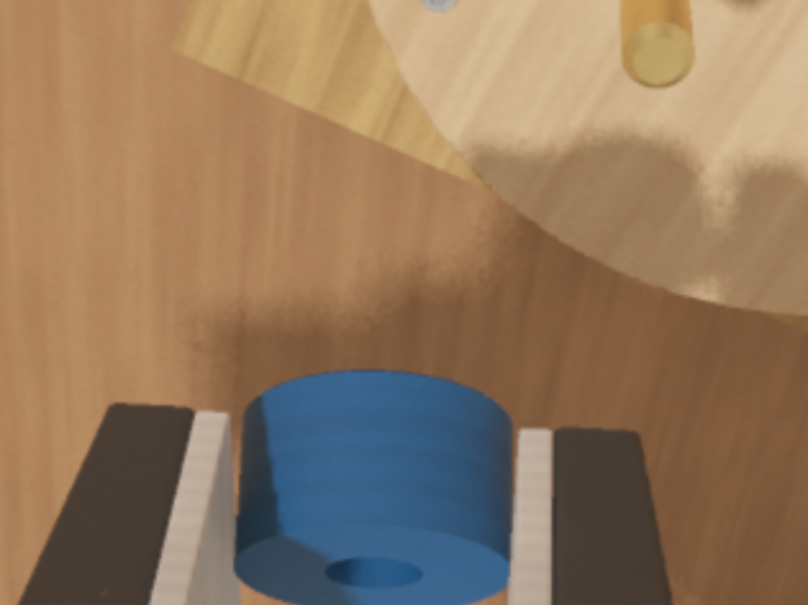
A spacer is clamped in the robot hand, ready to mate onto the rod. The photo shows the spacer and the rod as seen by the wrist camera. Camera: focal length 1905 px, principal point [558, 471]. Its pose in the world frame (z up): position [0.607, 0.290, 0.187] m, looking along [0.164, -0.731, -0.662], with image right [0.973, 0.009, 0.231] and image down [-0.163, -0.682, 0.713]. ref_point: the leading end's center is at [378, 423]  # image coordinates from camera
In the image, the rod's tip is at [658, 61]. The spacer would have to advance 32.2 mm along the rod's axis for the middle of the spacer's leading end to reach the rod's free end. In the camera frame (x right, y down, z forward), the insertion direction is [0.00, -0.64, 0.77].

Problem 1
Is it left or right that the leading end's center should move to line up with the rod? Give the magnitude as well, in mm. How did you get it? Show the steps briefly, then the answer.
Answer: Leading end at [378, 423], rod at [658, 61]
Gap along the axis ≈ 32.2 mm
Pushed straight on, it lands at [407, 187]
Its miss has a component of 247.1 px left
Scale that way ≈ 12.06 px/mm
Offset = 247.1 / 12.06 = 20.5 mm
Answer: right, 20.5 mm

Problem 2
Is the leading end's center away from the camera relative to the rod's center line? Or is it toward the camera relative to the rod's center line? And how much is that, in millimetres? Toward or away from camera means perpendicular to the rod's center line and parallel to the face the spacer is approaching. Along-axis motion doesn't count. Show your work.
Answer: Leading end at [378, 423], rod at [658, 61]
Gap along the axis ≈ 32.2 mm
Pushed straight on, it lands at [407, 187]
Its miss has a component of 134.6 px away from the camera
Scale that way ≈ 10.64 px/mm
Offset = 134.6 / 10.64 = 12.7 mm
Answer: away, 12.7 mm

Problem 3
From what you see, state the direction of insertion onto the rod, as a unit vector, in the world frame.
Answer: [0.23, -0.12, -0.96]

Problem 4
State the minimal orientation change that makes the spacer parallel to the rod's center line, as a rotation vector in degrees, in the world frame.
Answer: [-28, -1, -7]

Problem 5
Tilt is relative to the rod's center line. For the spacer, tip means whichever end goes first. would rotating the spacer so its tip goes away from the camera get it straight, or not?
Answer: yes

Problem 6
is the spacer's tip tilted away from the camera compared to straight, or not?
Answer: no

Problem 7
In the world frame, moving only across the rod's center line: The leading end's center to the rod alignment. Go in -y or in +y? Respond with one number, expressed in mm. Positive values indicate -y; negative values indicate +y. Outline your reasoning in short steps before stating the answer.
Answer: Move right ≈ 20.5 mm, along [0.97, -0.03, 0.24]
Move away from the camera ≈ -12.6 mm, along [-0.06, -0.99, 0.11]
y: 20.5 × -0.03 + -12.6 × -0.99 = 11.9 mm
Answer: -11.9

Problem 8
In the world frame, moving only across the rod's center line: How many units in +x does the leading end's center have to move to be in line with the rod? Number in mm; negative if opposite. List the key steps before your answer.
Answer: Move right ≈ 20.5 mm, along [0.97, -0.03, 0.24]
Move away from the camera ≈ -12.6 mm, along [-0.06, -0.99, 0.11]
x: 20.5 × 0.97 + -12.6 × -0.06 = 20.6 mm
Answer: 20.6

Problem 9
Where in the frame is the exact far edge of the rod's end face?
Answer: [657, 84]

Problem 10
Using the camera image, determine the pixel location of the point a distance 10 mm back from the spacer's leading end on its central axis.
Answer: [374, 555]

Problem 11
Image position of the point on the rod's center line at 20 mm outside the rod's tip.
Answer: [668, 192]

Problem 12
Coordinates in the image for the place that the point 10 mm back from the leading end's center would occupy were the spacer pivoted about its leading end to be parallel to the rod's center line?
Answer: [367, 515]
